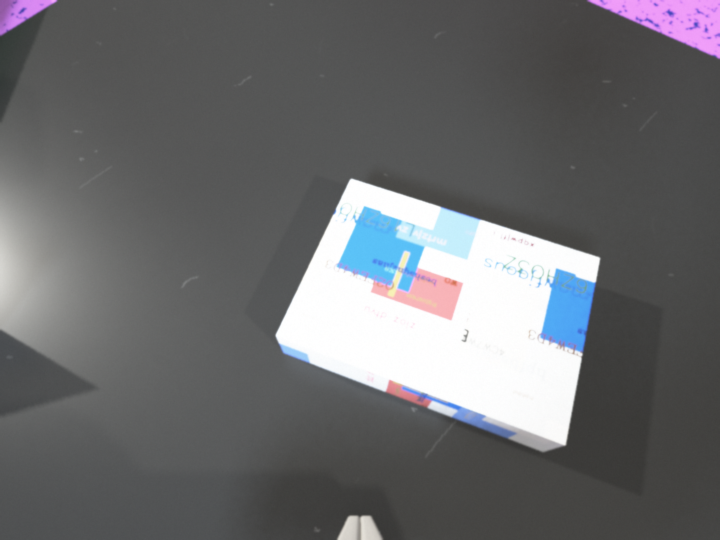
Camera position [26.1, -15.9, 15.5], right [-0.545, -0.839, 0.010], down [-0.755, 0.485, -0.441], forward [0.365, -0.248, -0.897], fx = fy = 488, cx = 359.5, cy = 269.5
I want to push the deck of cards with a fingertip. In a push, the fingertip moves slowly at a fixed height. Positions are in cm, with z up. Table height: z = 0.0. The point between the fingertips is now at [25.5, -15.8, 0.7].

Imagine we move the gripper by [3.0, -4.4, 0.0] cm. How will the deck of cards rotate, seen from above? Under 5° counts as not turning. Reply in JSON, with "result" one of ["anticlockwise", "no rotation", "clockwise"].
{"result": "no rotation"}

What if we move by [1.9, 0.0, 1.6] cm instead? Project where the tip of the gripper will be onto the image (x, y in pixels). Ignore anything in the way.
[318, 463]
